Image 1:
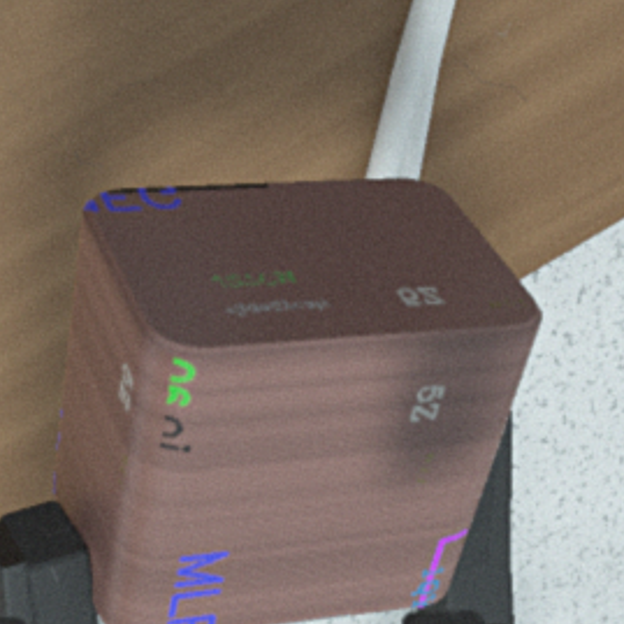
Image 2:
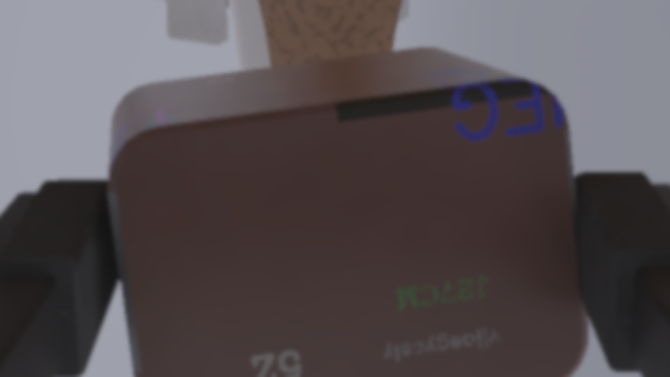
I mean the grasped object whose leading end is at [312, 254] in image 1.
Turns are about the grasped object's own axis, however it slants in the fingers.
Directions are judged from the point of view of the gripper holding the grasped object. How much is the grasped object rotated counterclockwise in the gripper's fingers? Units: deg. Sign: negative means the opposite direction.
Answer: 6
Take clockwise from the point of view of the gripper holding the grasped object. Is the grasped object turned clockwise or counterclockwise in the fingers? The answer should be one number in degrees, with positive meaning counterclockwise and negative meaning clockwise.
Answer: 6
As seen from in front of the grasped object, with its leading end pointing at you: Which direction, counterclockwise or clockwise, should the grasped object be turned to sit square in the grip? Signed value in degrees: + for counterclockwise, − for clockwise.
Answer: 6
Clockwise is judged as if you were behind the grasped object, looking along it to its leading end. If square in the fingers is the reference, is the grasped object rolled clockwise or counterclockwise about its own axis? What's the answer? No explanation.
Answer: counterclockwise
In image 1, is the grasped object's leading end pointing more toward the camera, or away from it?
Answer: toward
